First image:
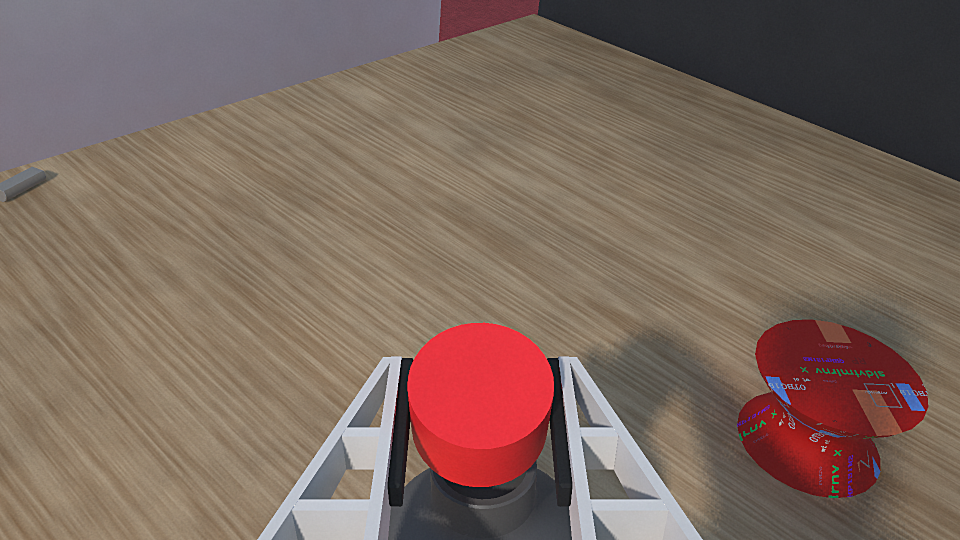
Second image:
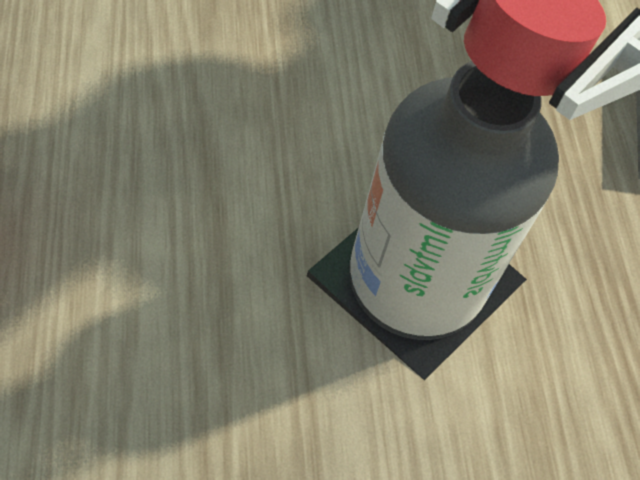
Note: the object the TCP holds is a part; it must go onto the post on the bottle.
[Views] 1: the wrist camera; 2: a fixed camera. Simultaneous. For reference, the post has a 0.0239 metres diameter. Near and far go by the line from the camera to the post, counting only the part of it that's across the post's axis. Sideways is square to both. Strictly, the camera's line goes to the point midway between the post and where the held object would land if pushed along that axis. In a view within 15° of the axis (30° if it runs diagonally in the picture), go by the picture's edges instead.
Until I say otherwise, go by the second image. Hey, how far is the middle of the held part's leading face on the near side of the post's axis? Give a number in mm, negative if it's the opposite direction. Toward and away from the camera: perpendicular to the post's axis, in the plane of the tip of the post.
-1.3
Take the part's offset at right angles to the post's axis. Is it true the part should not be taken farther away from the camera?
Yes
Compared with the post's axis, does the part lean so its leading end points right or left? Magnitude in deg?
4° left
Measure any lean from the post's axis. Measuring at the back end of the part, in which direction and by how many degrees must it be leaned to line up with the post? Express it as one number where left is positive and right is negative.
+4°
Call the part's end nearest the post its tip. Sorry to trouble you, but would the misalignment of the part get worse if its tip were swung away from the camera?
No
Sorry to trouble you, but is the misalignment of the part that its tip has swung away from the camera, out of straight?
No
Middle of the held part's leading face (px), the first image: (479, 424)
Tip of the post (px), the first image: (483, 463)
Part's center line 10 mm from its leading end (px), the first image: (480, 399)
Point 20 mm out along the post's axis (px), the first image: (483, 399)
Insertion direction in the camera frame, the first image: [0.00, 0.81, 0.59]
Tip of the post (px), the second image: (496, 93)
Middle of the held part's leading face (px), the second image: (518, 56)
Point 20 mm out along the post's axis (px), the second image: (518, 42)
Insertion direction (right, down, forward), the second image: [-0.09, 0.47, 0.88]
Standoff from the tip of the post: 14.4 mm
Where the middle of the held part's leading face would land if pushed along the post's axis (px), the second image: (503, 91)
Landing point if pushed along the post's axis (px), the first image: (479, 469)
